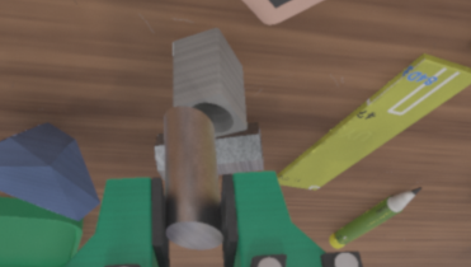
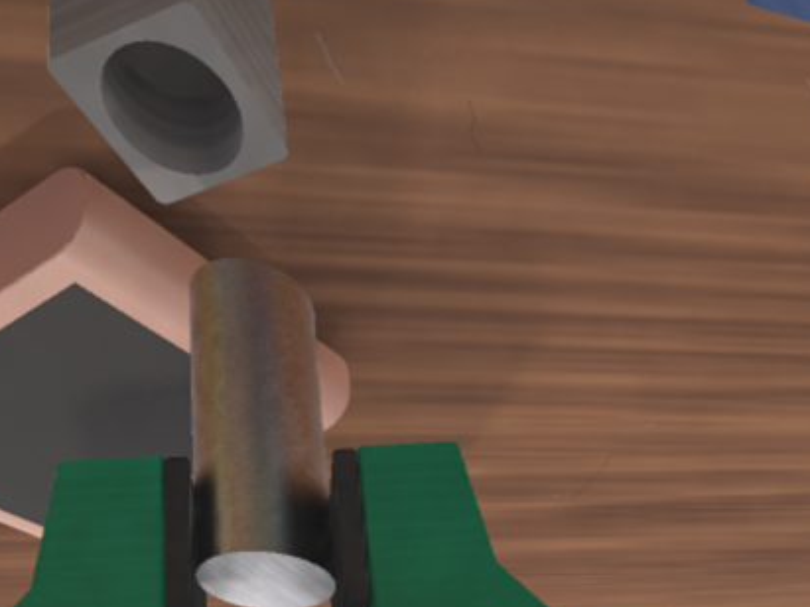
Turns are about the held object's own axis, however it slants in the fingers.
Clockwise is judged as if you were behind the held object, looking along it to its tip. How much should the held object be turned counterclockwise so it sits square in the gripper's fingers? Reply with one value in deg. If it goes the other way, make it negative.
-25
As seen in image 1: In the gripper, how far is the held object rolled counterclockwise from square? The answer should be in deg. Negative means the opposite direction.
25
